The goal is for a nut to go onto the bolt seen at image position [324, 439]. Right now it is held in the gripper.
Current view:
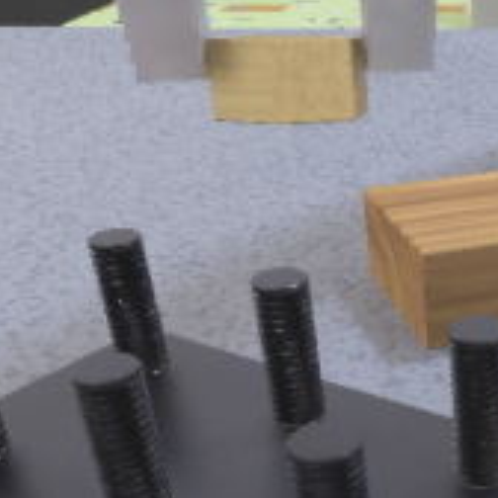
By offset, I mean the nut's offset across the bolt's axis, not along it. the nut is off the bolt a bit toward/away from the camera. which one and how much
away, 17 mm
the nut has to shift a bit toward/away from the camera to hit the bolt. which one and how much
toward, 17 mm
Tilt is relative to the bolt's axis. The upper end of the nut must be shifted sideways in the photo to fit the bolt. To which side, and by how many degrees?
Left, 2°
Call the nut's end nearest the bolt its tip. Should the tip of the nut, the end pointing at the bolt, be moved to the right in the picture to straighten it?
Yes
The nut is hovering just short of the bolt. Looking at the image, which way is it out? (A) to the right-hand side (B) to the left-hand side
A
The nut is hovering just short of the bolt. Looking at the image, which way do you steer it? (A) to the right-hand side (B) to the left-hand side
B
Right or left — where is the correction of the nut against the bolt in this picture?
Left
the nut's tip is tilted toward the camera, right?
yes
